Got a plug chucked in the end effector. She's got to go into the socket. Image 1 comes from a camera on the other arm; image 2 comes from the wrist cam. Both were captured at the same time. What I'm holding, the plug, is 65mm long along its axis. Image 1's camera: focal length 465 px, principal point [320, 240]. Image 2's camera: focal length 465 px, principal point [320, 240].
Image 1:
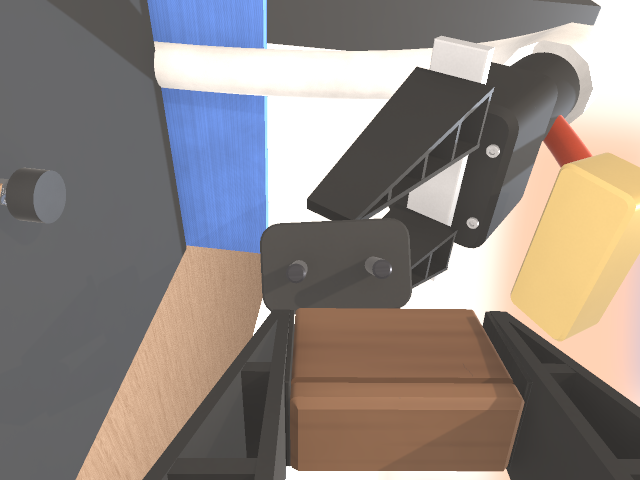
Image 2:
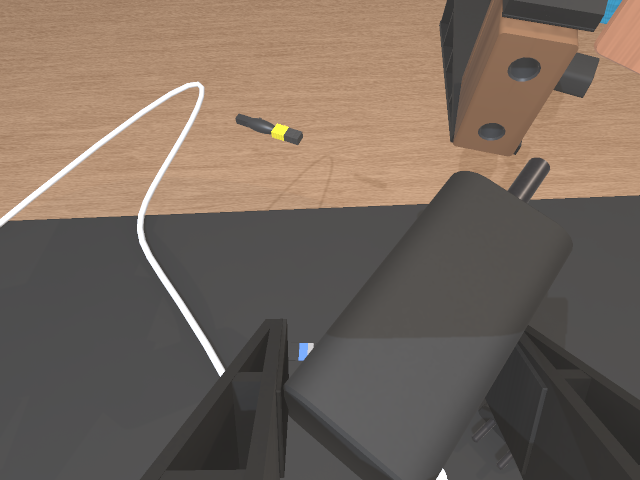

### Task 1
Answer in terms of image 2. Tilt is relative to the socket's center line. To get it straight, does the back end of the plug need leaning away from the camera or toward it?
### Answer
Away from the camera
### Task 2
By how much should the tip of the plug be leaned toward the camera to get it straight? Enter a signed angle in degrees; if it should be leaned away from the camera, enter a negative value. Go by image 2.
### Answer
9.2°
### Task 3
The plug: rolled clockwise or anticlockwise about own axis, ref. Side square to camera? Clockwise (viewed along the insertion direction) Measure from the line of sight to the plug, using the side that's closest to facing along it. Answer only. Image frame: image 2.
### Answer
Clockwise
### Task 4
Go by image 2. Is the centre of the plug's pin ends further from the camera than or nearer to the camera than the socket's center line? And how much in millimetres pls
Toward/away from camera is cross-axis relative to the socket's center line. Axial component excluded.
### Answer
10 mm further
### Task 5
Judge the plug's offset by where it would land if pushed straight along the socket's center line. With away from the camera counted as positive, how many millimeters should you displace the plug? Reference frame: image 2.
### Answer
-10 mm
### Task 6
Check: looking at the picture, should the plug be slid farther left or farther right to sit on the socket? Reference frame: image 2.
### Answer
Farther left
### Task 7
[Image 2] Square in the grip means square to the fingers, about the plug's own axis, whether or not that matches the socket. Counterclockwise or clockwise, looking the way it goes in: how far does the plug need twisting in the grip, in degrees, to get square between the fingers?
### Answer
counterclockwise, 4.0 degrees
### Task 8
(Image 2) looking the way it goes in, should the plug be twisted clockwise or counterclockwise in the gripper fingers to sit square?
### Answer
counterclockwise
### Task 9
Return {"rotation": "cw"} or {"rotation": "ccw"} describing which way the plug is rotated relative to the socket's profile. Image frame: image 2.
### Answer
{"rotation": "cw"}
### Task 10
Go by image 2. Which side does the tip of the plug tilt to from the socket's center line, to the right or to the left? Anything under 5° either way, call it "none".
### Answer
Right
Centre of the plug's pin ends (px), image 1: [339, 271]
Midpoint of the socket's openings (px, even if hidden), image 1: [382, 340]
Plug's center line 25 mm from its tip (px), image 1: [335, 265]
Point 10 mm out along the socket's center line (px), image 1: [376, 312]
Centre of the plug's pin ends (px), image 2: [518, 189]
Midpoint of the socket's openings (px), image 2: [506, 103]
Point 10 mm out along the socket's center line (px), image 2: [503, 138]
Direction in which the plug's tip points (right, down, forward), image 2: [0.62, -0.69, 0.37]
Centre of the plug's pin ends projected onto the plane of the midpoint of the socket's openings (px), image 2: [521, 132]
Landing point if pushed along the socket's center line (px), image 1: [343, 312]
